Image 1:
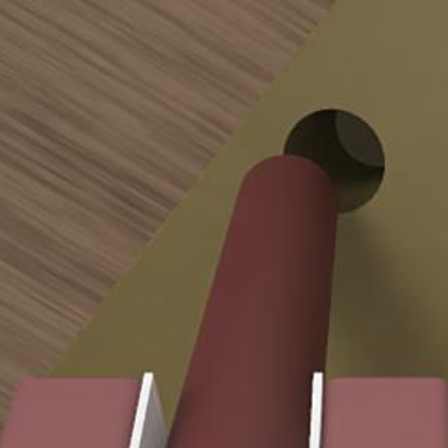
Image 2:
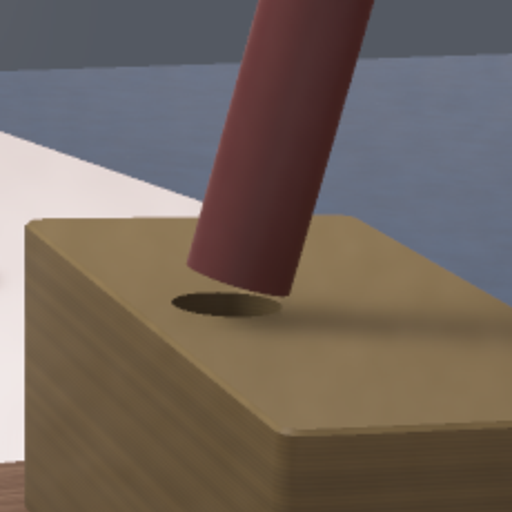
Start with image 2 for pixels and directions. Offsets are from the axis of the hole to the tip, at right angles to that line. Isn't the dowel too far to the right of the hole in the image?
Yes
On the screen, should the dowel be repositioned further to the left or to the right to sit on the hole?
It should be repositioned further to the left.
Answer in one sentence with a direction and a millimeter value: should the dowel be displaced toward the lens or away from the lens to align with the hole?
It should be displaced 6.8 mm away from the lens.
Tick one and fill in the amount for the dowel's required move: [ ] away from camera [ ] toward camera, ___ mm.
Away from camera, 6.8 mm
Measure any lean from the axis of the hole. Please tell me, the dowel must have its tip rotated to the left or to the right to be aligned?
To the right.
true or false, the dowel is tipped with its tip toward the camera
true
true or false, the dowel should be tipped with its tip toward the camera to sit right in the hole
false
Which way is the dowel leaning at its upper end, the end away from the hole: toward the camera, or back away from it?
Back away from it
